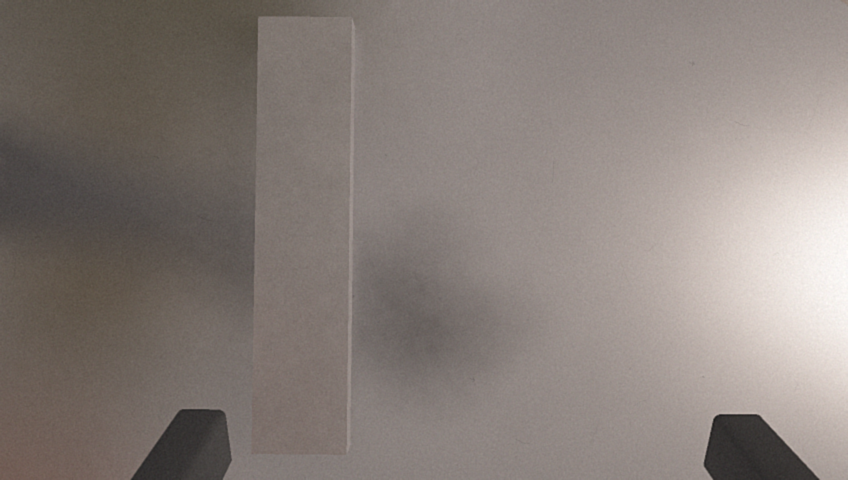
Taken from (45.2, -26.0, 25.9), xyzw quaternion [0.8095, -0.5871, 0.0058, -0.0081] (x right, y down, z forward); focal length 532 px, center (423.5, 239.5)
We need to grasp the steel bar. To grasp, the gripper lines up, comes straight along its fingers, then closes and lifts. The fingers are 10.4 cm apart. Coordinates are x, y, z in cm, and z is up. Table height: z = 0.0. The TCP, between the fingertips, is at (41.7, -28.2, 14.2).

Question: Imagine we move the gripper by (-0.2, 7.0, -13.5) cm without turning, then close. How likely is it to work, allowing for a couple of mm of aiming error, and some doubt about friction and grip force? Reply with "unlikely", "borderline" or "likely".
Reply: borderline
